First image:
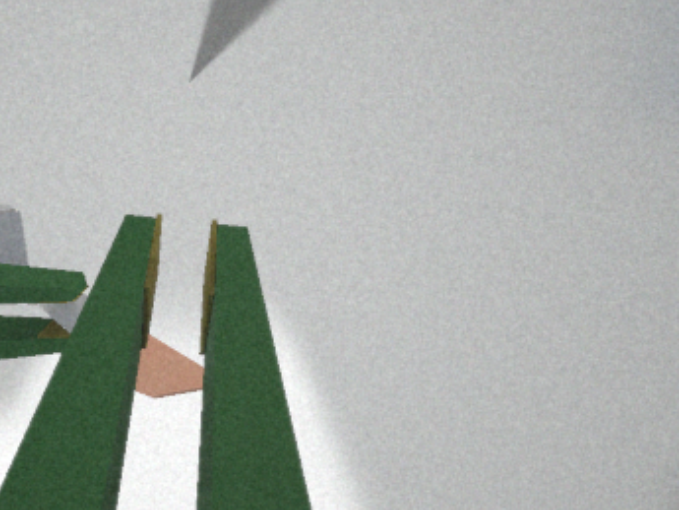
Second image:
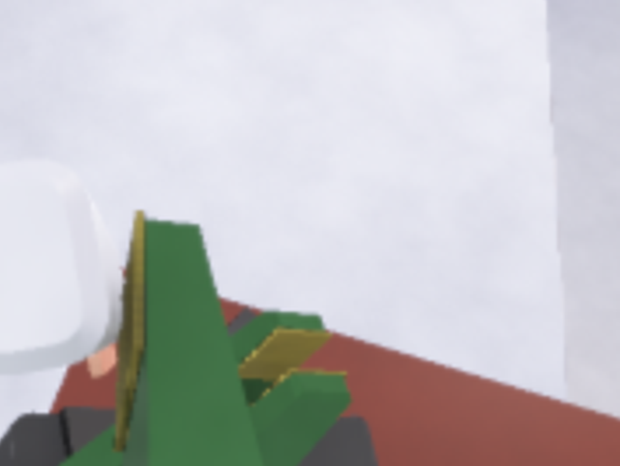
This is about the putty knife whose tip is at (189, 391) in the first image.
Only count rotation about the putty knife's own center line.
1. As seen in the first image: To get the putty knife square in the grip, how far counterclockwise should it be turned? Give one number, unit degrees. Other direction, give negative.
+15.8

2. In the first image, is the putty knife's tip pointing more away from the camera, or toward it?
toward
